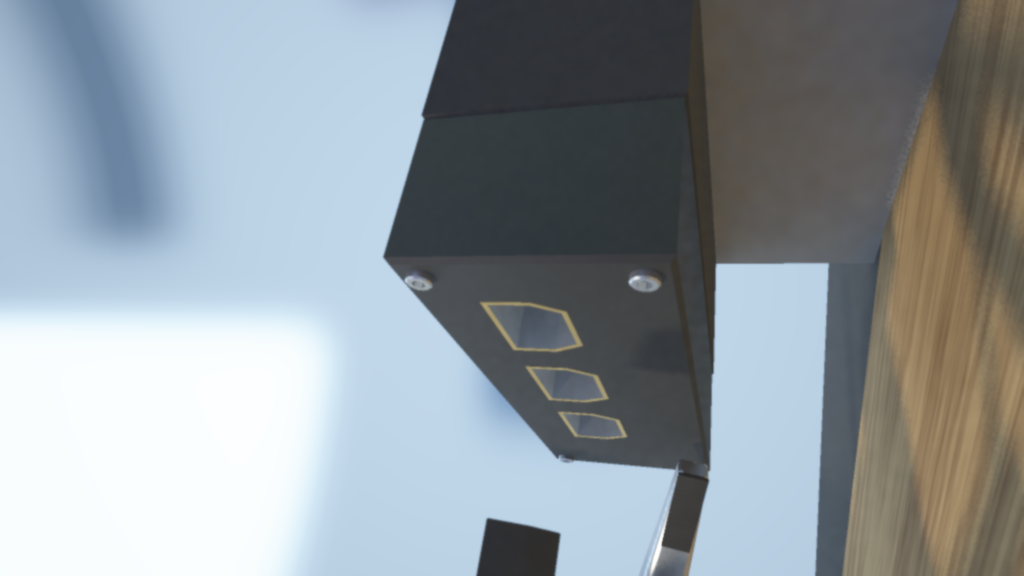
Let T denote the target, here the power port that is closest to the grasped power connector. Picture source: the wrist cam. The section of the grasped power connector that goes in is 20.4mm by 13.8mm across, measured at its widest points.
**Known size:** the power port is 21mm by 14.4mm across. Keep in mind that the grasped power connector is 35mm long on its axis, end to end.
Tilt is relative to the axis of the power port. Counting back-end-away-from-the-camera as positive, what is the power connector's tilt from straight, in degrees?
2 degrees
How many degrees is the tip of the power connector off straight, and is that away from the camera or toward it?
2°, toward the camera
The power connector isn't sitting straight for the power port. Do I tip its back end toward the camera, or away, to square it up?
Toward
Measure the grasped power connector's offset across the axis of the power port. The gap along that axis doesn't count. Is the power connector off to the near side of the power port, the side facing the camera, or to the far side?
far
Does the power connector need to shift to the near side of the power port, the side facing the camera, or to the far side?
near
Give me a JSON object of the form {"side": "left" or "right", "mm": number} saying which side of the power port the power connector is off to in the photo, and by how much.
{"side": "right", "mm": 3.5}
